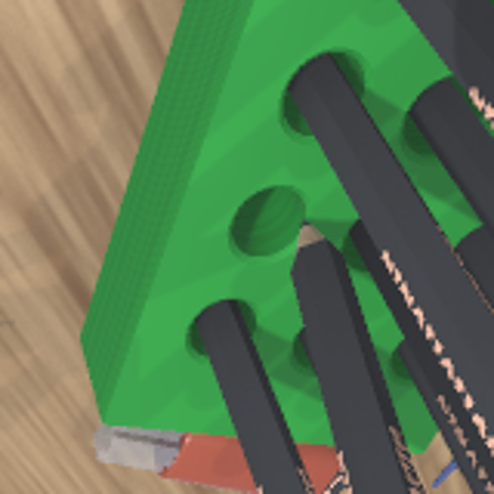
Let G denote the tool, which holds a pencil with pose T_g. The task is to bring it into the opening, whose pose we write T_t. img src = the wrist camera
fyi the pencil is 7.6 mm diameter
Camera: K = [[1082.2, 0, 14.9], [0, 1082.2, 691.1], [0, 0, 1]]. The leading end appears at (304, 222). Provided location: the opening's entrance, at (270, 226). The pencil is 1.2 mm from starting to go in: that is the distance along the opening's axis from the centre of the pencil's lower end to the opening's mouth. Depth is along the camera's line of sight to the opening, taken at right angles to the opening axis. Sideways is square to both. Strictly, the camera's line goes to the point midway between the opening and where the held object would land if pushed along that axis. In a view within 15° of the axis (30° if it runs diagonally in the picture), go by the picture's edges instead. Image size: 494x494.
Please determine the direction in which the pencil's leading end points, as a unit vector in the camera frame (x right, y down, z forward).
[0.04, -0.75, 0.66]
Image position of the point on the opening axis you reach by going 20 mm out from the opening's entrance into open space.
(307, 304)
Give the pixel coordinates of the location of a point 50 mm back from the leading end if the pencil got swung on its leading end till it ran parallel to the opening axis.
(416, 444)
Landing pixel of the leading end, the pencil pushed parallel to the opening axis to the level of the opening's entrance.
(302, 218)
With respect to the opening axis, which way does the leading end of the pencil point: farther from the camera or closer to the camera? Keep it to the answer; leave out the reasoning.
farther
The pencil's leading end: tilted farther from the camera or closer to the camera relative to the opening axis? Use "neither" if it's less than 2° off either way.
farther
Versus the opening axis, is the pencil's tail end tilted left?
yes
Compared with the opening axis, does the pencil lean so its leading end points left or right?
right
